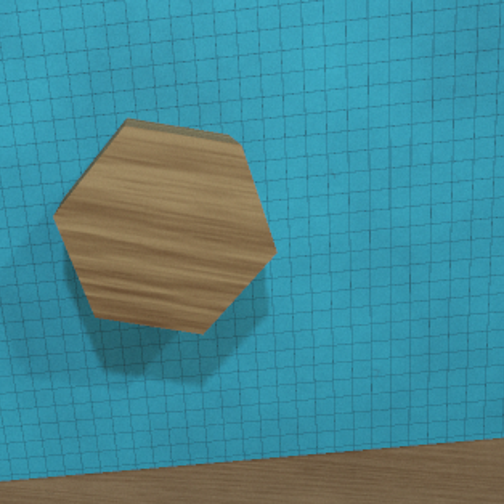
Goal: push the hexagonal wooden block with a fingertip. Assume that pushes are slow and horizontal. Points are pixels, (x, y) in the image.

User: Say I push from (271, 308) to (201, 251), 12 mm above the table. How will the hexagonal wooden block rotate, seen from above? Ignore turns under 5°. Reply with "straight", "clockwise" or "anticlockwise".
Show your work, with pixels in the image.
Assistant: In the image, it goes mostly left.
The center of mass is at (164, 223). Projected to the push's height, it's at (163, 219).
The push's line passes through the center of mass.
Pushing left, through the center of mass, slides it with almost no turn.
Answer: straight
